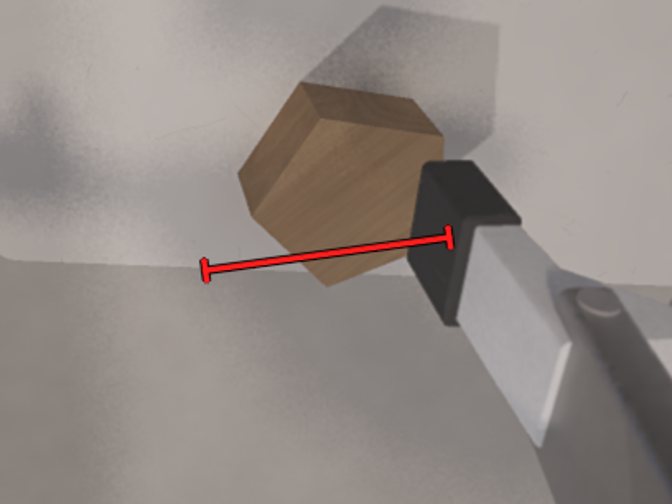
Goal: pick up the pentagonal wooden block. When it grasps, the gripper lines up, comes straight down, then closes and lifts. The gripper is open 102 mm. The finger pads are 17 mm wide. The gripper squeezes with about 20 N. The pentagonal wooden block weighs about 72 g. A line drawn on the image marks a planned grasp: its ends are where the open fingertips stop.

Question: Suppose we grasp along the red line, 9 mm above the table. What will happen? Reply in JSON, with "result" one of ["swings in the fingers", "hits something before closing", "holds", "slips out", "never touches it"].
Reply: {"result": "slips out"}
